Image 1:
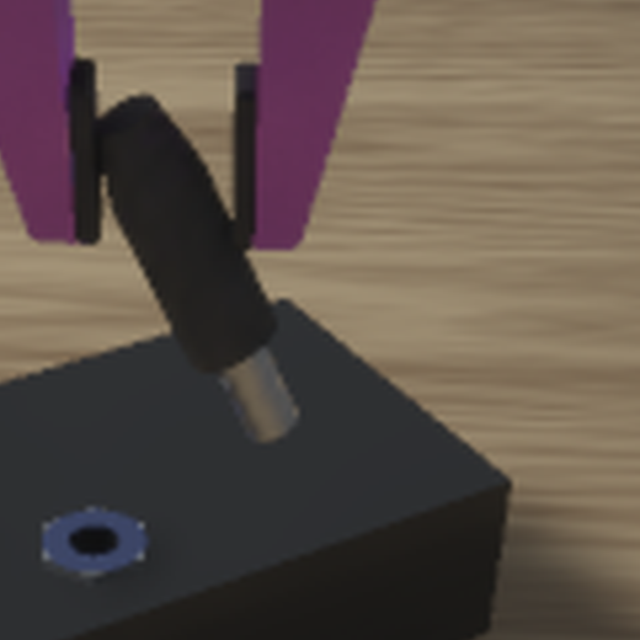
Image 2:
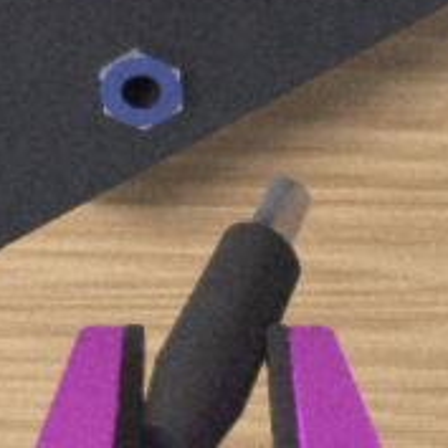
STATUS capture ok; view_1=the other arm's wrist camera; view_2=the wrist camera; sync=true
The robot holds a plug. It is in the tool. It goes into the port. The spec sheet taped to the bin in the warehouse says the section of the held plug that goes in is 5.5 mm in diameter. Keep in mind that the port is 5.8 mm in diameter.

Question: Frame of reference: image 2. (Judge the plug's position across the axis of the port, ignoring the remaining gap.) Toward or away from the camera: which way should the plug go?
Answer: Toward the camera
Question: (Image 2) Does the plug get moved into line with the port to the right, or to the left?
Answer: left
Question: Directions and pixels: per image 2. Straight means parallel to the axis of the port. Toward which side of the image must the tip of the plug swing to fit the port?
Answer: Left
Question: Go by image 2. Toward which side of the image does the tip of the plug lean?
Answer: Right
